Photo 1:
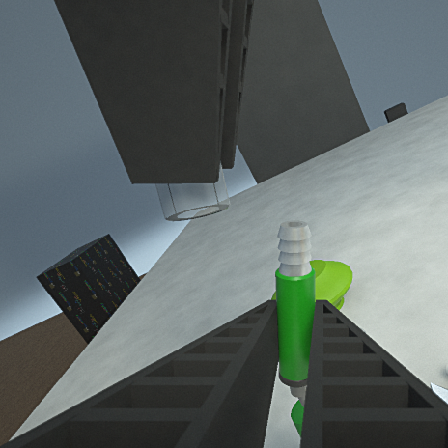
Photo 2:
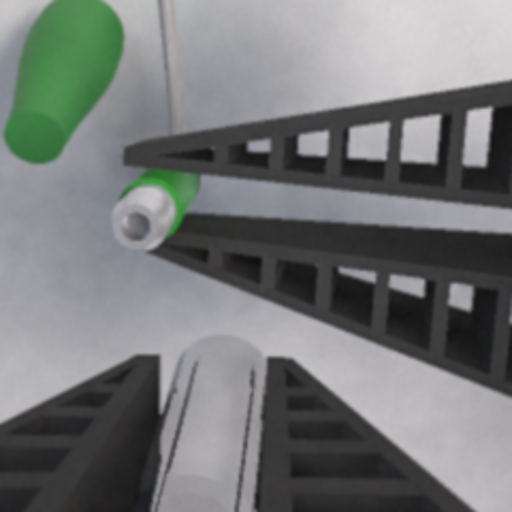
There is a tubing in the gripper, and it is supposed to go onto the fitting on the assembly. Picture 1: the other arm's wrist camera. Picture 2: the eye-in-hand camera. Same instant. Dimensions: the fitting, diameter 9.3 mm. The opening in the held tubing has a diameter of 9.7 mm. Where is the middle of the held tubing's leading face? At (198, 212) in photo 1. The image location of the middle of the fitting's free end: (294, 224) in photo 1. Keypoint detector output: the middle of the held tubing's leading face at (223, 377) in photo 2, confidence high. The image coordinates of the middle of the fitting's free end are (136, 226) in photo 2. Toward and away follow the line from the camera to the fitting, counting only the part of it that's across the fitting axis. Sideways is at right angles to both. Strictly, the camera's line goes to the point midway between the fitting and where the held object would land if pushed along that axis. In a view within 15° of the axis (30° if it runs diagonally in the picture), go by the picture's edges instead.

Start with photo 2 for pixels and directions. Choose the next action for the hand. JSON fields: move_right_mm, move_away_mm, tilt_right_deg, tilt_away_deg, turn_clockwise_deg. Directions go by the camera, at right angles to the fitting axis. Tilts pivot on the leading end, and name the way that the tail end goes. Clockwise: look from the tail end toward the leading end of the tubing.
{"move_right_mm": -20.8, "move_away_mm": -14.8, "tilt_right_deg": -1, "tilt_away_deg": -9, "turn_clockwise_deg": 0}
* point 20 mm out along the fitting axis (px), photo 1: (292, 149)
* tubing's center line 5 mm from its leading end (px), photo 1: (193, 190)
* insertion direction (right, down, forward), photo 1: [0.00, 0.96, 0.29]
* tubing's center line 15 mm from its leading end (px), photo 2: (211, 436)
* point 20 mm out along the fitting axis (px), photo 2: (111, 257)
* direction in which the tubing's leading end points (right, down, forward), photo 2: [0.05, -0.29, 0.95]
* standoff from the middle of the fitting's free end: 7.6 mm
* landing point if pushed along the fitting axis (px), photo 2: (226, 359)
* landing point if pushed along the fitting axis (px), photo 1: (201, 243)
